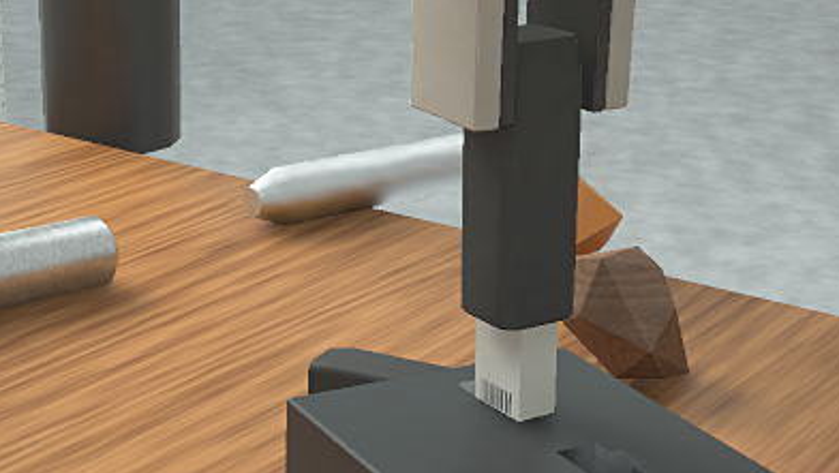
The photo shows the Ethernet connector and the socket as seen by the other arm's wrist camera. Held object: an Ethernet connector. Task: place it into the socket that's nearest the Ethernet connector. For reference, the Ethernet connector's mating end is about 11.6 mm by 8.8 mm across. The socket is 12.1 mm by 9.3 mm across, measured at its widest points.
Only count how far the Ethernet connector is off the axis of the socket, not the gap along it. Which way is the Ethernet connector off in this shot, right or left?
It's off to the right.
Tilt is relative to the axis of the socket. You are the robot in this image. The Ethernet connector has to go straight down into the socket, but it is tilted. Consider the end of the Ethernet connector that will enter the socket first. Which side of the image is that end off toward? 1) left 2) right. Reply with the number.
2
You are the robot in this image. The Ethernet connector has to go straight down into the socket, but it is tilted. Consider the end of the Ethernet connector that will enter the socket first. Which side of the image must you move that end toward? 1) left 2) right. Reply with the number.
1
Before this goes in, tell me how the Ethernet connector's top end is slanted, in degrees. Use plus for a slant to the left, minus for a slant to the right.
+3°
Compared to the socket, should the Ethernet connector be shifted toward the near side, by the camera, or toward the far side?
Toward the far side, 5.3 mm.
